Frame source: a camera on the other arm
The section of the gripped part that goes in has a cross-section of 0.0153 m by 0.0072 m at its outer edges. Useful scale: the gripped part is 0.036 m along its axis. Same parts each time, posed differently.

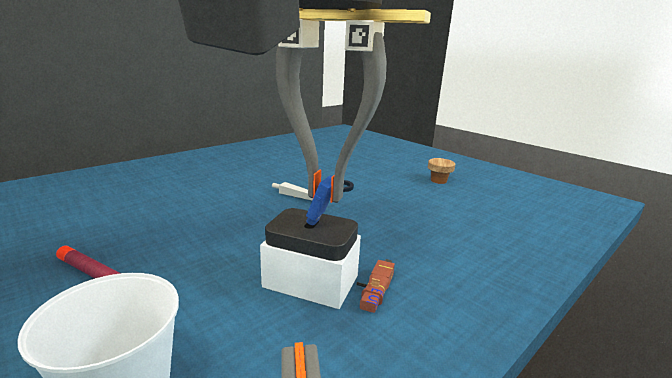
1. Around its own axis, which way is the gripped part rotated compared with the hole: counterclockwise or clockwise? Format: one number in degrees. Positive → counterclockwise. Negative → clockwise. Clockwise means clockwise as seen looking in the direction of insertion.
0

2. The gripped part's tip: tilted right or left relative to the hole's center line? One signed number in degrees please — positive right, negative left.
-19

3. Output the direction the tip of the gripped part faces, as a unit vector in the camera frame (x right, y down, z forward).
[-0.36, 0.84, 0.41]

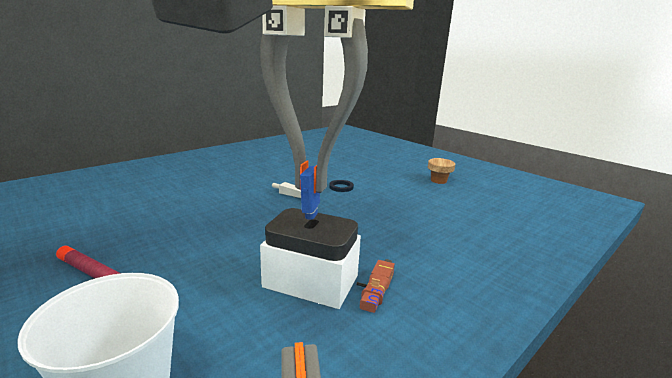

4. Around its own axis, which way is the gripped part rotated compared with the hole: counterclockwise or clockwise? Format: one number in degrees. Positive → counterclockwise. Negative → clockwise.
5

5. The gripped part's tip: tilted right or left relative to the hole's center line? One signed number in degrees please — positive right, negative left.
3

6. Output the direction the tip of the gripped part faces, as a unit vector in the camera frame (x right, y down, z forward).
[0.01, 0.93, 0.37]

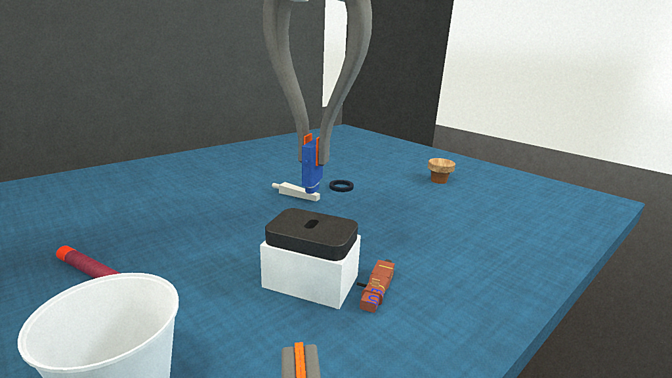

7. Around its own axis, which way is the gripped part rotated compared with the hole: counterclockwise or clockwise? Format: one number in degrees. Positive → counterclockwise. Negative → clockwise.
0

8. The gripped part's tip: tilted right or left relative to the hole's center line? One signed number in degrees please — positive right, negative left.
0

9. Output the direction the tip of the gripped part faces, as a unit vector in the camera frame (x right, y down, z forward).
[-0.03, 0.92, 0.39]

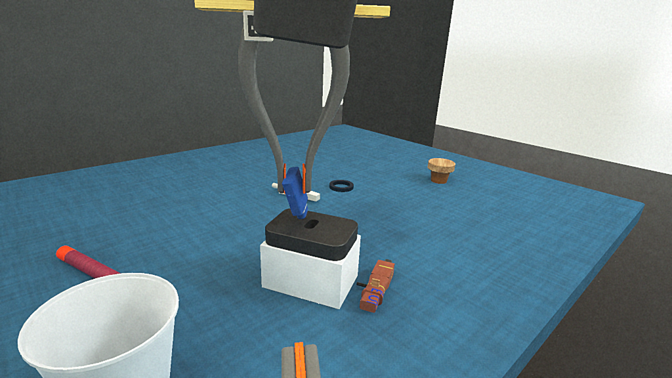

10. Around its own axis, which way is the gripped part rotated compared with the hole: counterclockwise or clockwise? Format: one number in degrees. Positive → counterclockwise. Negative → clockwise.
10

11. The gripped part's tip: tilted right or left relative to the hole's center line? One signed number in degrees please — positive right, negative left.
15

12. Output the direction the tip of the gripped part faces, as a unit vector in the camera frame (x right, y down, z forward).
[0.22, 0.82, 0.53]

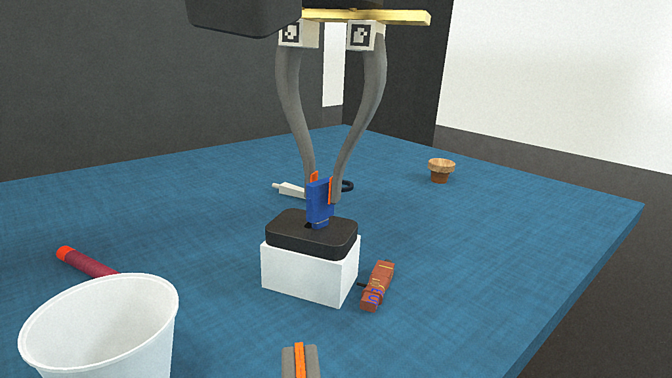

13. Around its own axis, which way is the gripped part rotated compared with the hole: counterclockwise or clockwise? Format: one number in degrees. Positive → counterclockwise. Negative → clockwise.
-25

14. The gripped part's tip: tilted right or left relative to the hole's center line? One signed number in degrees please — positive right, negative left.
1

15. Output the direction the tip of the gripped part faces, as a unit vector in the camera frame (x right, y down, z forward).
[-0.02, 0.92, 0.39]

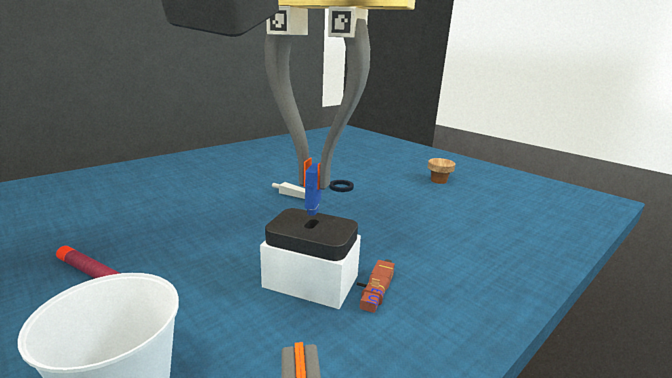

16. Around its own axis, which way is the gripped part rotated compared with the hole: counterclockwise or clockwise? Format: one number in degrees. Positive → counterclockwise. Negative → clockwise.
9

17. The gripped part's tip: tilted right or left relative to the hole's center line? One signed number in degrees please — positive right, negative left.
0

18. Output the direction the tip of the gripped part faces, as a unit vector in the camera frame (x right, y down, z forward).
[-0.04, 0.93, 0.37]

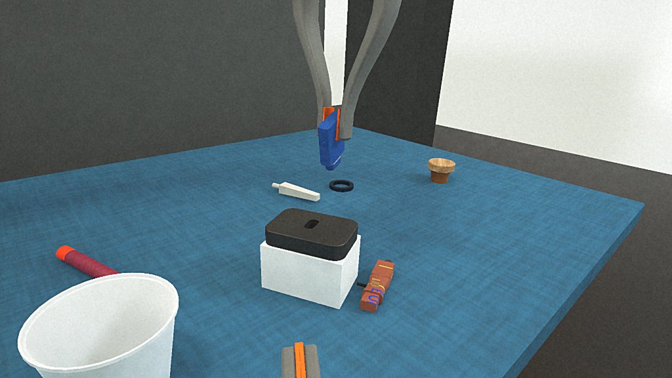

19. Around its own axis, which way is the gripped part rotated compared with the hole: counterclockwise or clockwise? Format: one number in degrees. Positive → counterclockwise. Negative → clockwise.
-8

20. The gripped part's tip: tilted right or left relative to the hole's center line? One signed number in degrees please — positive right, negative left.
5

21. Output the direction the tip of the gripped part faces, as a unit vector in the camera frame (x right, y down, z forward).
[0.05, 0.76, 0.65]
